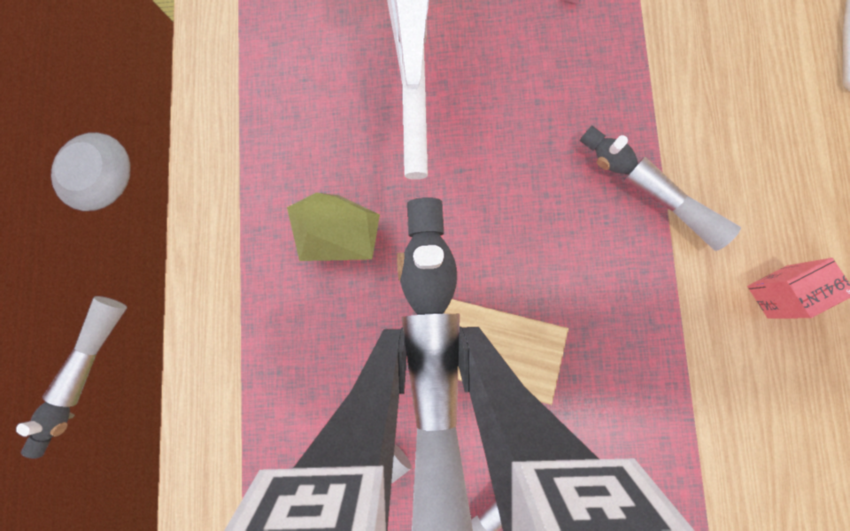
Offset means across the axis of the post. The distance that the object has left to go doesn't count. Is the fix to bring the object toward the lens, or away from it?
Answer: Toward the lens, 3.5 mm.
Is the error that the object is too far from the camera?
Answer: Yes
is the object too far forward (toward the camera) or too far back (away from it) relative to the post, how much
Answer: too far back, 3.5 mm
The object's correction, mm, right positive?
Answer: -2.5 mm
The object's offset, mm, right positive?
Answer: 2.5 mm
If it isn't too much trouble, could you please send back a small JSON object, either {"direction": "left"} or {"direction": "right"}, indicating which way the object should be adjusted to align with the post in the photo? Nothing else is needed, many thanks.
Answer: {"direction": "left"}
